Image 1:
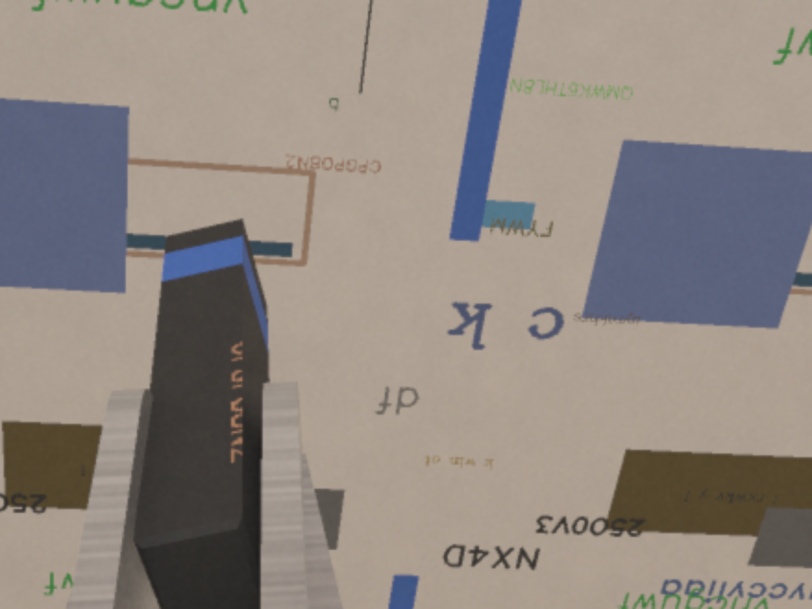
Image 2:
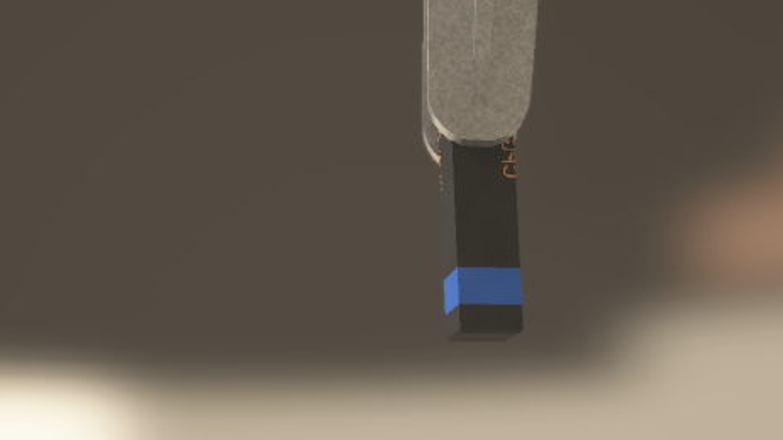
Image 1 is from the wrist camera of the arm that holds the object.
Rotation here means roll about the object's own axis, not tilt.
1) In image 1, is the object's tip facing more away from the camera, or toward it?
Away
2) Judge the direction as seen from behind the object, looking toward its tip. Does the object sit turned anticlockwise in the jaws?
Yes
